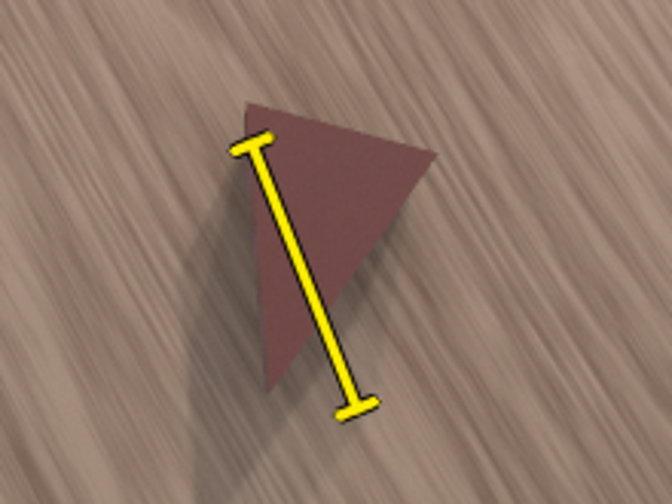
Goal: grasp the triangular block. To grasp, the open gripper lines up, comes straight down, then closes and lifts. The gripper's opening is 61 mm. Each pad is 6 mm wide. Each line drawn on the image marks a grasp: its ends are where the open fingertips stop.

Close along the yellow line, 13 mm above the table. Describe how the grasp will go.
A finger hits the triangular block on the way in.
